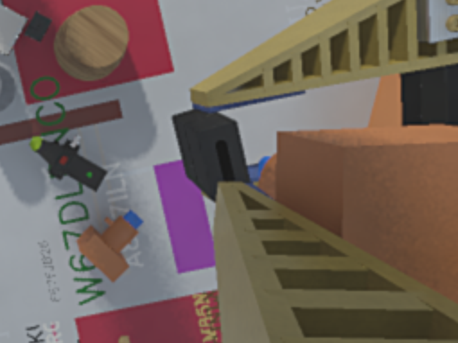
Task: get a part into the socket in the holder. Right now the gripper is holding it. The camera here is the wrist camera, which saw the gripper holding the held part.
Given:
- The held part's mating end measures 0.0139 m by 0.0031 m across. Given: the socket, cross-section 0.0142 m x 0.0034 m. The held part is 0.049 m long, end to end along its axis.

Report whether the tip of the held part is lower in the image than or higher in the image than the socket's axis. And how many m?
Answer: higher, 0.0019 m

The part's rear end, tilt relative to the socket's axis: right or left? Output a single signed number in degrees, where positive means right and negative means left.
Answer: 1

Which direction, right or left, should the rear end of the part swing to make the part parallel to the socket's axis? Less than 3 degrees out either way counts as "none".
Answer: none

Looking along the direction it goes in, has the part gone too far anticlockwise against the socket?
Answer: No

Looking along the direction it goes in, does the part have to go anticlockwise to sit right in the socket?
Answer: Yes

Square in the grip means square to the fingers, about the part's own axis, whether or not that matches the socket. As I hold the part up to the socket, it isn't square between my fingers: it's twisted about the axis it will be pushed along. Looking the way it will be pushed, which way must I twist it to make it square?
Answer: Clockwise

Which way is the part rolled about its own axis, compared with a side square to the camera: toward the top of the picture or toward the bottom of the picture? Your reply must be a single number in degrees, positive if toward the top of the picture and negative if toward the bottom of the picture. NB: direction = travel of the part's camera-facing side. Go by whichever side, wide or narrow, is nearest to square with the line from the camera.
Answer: -25

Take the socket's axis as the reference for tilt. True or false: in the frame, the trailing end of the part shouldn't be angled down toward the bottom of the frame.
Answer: False

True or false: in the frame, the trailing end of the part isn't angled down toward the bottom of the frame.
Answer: True
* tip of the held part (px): (264, 183)
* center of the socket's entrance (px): (225, 162)
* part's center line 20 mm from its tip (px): (316, 205)
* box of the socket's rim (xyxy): [214, 138, 235, 185]
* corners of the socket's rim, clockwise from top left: (214, 141), (225, 138), (235, 182), (224, 185)
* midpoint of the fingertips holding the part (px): (325, 209)
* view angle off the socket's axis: 29 degrees
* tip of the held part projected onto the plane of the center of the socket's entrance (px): (224, 155)
